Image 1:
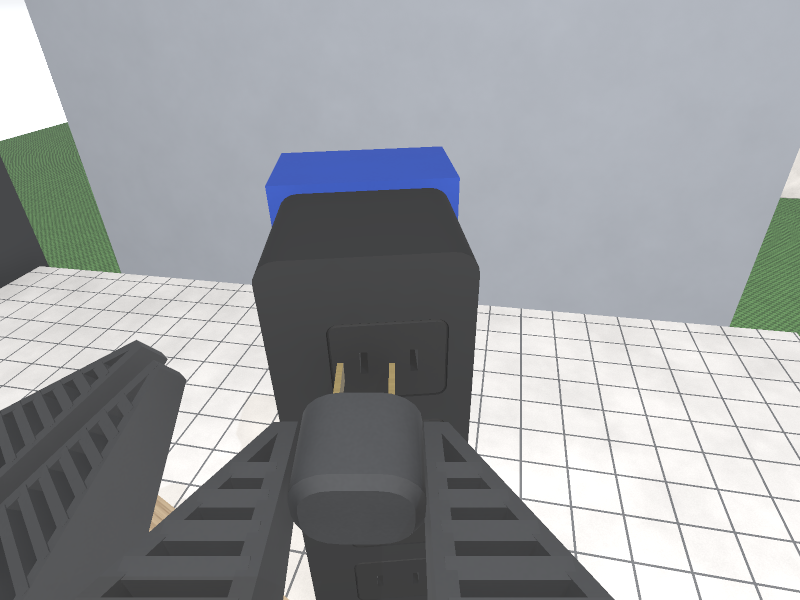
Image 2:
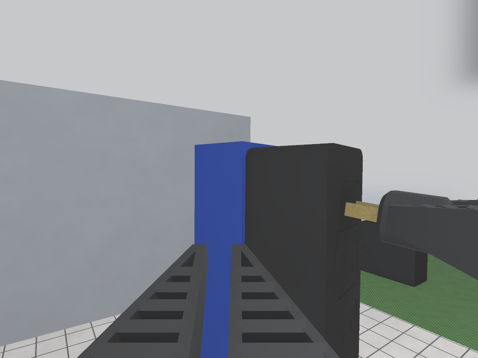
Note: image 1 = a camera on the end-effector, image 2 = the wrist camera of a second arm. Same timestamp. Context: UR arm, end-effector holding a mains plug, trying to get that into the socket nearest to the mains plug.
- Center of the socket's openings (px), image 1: (389, 361)
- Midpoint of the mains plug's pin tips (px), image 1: (366, 371)
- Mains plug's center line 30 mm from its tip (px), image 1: (359, 477)
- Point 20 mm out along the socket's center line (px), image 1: (393, 418)
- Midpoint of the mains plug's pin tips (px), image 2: (350, 207)
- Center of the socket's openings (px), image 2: (349, 204)
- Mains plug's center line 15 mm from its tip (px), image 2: (383, 214)
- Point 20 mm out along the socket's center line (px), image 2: (393, 208)
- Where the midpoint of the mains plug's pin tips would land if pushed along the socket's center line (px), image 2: (345, 207)
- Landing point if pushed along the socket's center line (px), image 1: (366, 365)

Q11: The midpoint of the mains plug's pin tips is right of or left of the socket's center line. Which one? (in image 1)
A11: Left

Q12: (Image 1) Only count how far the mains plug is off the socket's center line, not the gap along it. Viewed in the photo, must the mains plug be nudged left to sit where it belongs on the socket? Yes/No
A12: No

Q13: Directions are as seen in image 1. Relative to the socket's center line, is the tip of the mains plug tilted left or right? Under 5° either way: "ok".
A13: ok

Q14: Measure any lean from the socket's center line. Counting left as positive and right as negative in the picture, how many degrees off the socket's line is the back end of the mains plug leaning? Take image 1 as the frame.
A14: 4°

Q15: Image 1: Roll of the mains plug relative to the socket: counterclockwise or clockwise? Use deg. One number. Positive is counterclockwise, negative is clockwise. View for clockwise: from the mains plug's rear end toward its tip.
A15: -1

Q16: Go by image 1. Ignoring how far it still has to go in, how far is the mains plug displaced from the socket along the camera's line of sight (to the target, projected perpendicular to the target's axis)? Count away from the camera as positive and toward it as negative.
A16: +0.7 mm

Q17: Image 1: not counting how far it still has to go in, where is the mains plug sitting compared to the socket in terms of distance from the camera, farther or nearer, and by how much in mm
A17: farther, 0.7 mm

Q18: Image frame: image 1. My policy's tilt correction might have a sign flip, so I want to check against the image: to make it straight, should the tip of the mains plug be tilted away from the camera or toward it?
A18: The tip should be tilted away from the camera.

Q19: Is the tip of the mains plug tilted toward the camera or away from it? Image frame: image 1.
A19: toward
